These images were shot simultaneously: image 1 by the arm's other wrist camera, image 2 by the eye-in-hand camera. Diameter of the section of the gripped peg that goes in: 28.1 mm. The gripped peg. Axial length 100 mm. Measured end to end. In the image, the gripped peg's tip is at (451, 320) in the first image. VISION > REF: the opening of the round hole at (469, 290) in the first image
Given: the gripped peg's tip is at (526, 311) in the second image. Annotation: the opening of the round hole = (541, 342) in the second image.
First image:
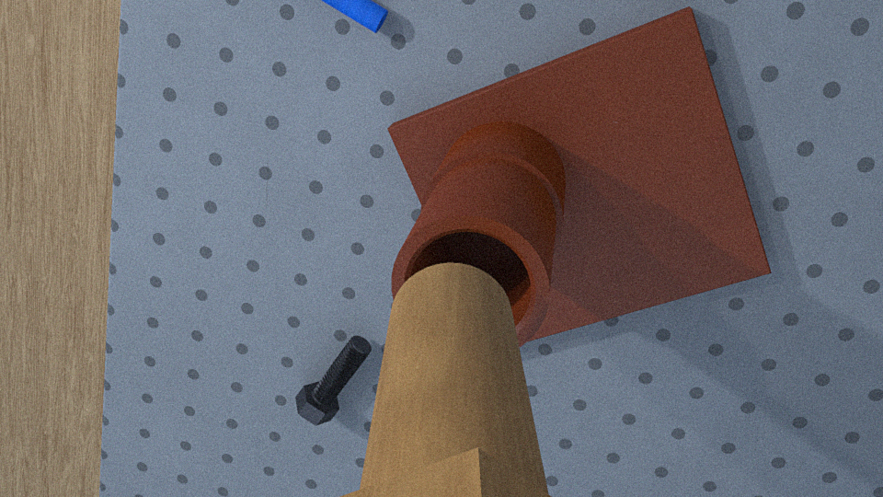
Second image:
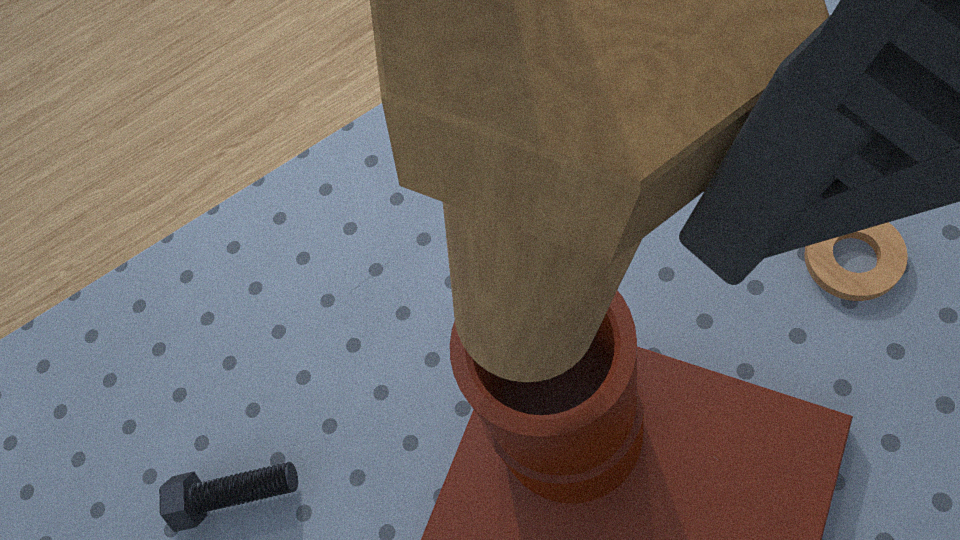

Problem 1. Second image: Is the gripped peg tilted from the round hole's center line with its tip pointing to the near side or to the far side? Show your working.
Tip at (526, 311)
50 mm back along its center line: (544, 206)
If it were straight, that would be at (483, 189)
The difference has a component of 32.5 px to the near side
At about 6.27 px/mm, that's 32.5 / 6.27 = 5.2 mm
Its back end leans asin(5.2 / 50) = 6° that way, so its tip points to the far side
Answer: Far side
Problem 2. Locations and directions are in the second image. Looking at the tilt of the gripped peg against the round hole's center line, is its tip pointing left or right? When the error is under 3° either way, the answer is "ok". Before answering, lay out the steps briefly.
Tip at (526, 311)
50 mm back along its center line: (544, 206)
If it were straight, that would be at (483, 189)
The difference has a component of 52.1 px right
At about 7.15 px/mm, that's 52.1 / 7.15 = 7.3 mm
Its back end leans asin(7.3 / 50) = 8° that way, so its tip points left
Answer: Left
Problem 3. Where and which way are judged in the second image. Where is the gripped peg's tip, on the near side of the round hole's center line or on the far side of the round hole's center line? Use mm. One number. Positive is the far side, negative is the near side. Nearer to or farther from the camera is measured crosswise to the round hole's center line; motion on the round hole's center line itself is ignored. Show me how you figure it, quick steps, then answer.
The second image: tip at (526, 311), round hole at (541, 342)
The first image: tip at (451, 320), round hole at (469, 290)
Let g be the gap along the axis, d the offset away from the second image's camera, and s the offset to the right in the second image
s ≈ -0.9 mm
In the second image it looks 6.7 mm out along the axis: 0.32 g + 0.95 d + 0.01 s = 6.7
In the first image it looks 7.7 mm out along the axis: 0.46 g - 0.21 d - 0.86 s = 7.7
Solving: g = 15.8 mm, d = 1.7 mm
Answer: 1.7
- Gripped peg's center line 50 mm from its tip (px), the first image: (452, 441)
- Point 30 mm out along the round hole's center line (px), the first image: (449, 352)
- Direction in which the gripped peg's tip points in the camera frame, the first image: [0.01, -0.32, 0.95]
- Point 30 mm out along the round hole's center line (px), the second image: (524, 290)
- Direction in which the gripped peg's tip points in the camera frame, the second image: [0.00, 0.34, 0.94]
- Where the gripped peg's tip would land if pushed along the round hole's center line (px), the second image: (534, 336)
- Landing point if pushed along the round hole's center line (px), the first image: (461, 290)
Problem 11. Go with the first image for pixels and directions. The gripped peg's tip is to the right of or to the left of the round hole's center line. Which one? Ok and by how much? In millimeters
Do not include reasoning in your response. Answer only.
Left, 1.9 mm
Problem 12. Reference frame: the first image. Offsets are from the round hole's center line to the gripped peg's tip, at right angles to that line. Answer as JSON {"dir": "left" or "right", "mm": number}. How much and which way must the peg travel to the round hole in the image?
{"dir": "right", "mm": 1.9}
